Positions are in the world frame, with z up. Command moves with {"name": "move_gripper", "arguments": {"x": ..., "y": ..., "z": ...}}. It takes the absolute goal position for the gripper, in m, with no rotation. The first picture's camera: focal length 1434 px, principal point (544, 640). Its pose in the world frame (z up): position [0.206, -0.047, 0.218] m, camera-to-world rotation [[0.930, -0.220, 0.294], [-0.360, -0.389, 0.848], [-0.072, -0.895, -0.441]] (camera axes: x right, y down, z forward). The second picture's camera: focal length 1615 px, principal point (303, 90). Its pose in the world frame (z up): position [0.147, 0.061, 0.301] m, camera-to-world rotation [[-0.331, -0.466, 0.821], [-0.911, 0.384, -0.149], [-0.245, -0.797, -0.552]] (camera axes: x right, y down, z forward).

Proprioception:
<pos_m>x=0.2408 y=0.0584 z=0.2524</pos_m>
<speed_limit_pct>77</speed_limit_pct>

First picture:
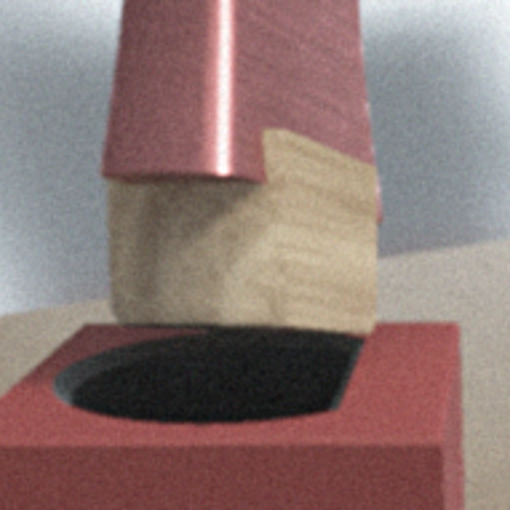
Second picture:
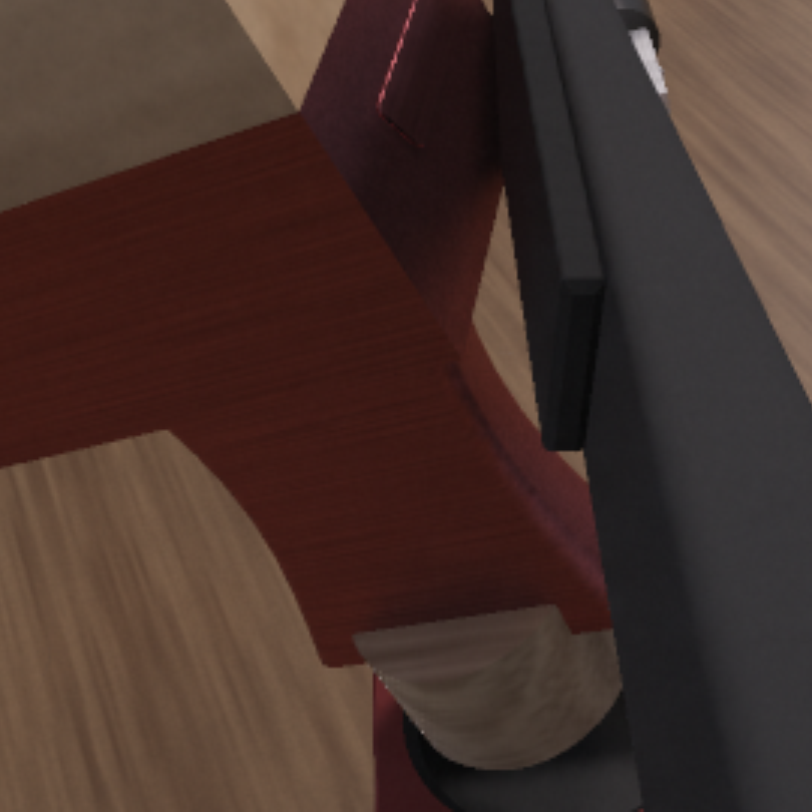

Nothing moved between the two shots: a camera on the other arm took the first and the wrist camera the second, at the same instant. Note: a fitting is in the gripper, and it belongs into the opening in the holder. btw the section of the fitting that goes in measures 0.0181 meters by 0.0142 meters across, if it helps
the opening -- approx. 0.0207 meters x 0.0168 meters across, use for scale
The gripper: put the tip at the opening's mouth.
{"name": "move_gripper", "arguments": {"x": 0.2389, "y": 0.0578, "z": 0.2501}}

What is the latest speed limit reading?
77%
